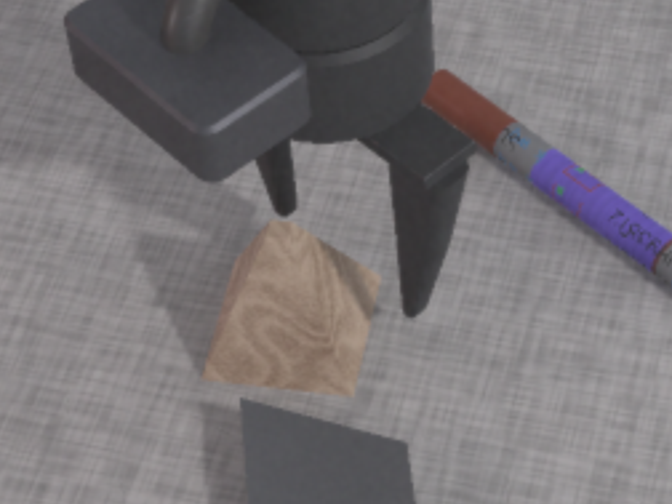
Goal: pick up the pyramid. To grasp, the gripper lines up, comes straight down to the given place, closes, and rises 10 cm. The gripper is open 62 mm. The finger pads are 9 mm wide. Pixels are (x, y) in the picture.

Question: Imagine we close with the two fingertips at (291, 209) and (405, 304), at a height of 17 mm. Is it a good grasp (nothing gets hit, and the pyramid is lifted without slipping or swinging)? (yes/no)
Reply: no
